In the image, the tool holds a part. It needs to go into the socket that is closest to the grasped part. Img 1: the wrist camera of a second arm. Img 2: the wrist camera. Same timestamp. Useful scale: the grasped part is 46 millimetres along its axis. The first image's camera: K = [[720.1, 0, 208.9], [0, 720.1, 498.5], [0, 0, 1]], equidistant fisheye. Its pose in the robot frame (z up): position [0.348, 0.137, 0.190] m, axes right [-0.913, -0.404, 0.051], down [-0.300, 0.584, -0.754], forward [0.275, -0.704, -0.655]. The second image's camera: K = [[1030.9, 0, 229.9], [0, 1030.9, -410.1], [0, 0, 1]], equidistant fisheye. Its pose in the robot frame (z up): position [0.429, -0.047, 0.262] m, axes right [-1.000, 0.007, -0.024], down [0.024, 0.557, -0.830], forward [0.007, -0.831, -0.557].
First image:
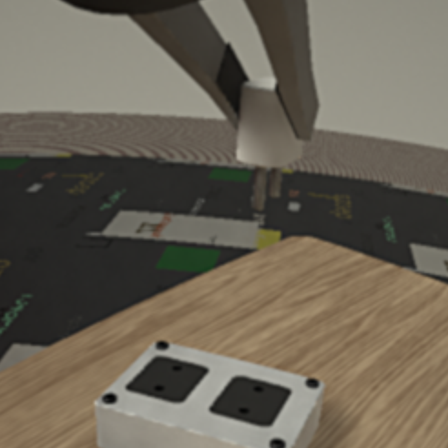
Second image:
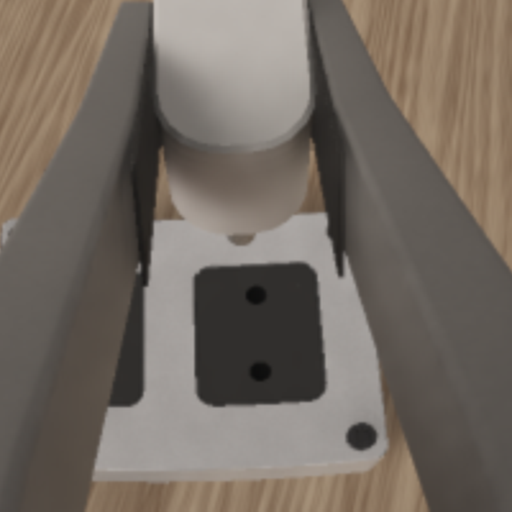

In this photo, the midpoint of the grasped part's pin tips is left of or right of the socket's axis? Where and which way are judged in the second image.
left
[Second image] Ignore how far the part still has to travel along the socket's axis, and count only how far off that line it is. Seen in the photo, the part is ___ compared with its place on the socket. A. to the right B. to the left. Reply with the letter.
B
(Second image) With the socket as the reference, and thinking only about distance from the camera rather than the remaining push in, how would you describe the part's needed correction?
Closer to the camera
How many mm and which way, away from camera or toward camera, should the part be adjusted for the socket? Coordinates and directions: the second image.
2.7 mm toward the camera.
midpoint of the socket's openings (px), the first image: (251,399)
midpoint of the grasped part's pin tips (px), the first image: (265,202)
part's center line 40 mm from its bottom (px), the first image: (275,99)
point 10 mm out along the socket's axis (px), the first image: (253,379)
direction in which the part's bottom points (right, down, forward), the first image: [-0.05, 0.75, 0.65]
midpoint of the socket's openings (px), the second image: (258,332)
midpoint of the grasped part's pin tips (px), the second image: (238,179)
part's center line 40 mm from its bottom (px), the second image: (232,53)
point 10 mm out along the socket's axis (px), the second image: (258,321)
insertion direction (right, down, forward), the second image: [0.02, 0.83, 0.56]
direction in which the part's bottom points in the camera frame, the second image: [0.02, 0.83, 0.56]
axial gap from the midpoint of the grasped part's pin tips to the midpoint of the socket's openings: 86.7 mm
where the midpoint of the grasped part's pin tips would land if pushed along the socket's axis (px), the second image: (245,322)
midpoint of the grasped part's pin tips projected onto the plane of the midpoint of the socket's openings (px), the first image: (247,395)
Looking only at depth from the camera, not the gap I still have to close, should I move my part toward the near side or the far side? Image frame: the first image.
Toward the near side.
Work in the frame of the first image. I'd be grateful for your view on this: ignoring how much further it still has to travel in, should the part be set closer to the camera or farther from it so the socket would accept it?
closer
